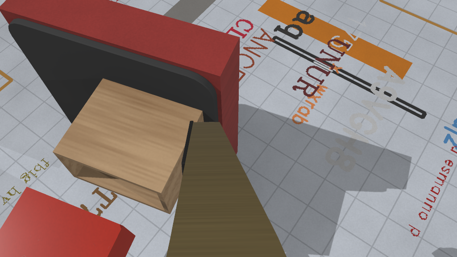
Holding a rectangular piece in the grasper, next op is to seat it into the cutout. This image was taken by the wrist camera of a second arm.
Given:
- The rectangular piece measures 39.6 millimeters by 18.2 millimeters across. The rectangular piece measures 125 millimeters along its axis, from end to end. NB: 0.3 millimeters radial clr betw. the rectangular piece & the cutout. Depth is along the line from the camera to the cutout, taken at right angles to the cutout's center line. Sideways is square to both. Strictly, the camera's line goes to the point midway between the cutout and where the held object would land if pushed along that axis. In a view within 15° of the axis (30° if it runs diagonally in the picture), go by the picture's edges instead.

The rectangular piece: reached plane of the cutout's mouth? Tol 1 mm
No
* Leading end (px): (82, 211)
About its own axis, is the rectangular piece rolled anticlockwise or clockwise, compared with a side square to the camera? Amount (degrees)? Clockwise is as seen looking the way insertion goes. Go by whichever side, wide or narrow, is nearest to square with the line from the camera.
25.1° anticlockwise
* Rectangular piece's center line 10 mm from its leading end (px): (68, 237)
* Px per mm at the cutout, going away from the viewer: 0.6
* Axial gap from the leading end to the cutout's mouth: 13.0 mm
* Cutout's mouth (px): (113, 184)
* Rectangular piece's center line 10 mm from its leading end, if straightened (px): (68, 236)
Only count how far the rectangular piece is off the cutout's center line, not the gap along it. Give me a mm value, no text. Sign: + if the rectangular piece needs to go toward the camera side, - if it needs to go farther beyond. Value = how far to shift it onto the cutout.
5.8
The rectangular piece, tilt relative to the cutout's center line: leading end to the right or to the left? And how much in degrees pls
2.1° left
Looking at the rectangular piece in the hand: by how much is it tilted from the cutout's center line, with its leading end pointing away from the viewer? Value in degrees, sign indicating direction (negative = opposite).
-4.1
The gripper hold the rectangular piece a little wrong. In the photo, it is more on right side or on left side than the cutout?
Left side
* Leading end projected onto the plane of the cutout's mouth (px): (100, 181)
